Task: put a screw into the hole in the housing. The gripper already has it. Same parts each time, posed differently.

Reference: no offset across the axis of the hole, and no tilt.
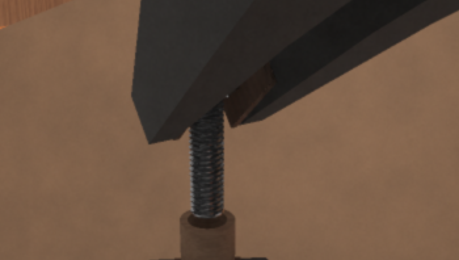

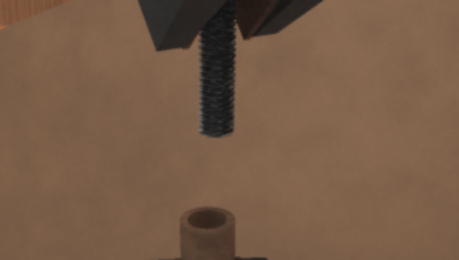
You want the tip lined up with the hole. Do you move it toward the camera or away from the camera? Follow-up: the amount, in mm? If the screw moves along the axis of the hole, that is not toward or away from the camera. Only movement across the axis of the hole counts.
1.1 mm toward
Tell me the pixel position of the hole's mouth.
[207, 219]
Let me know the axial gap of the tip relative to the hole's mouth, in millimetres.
21.0

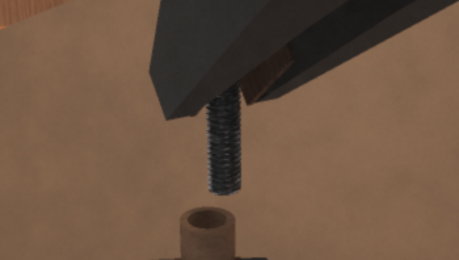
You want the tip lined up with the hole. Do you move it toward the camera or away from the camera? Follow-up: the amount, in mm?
2.5 mm toward
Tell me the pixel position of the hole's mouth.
[207, 219]
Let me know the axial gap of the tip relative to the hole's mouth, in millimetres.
6.4

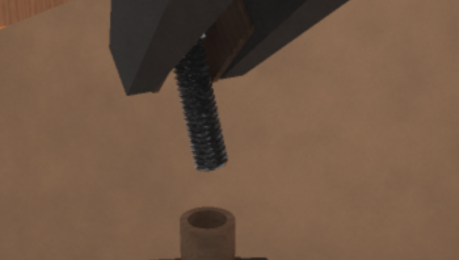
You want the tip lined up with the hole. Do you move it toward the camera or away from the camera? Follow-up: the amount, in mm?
1.8 mm toward
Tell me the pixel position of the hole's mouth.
[207, 219]
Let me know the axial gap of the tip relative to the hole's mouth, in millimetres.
12.9
